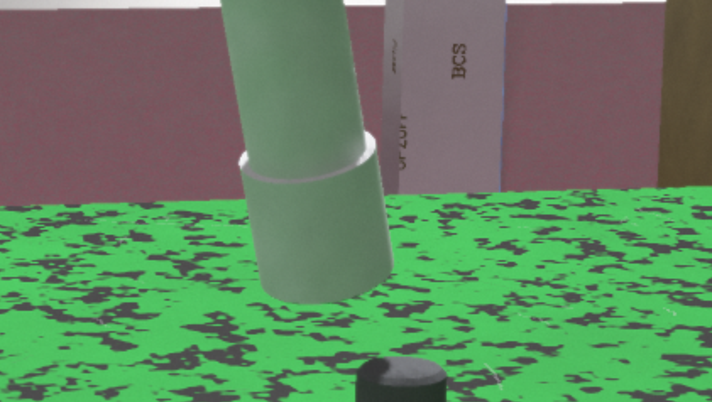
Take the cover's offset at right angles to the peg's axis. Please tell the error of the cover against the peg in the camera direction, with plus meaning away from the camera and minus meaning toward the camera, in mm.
+4.3 mm
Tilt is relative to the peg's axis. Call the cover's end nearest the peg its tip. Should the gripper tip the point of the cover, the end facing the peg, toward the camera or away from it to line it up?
Toward the camera
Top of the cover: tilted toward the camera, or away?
Toward
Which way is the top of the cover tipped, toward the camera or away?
toward
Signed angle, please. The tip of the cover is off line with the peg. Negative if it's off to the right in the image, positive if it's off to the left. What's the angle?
-9.5°
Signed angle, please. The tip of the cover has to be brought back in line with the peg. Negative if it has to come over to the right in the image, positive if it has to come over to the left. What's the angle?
9.5°
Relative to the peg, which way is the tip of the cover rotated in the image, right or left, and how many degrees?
Right, 9.5 degrees
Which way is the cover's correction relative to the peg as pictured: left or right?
Right
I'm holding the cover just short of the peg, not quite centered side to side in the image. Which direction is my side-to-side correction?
Rightward.
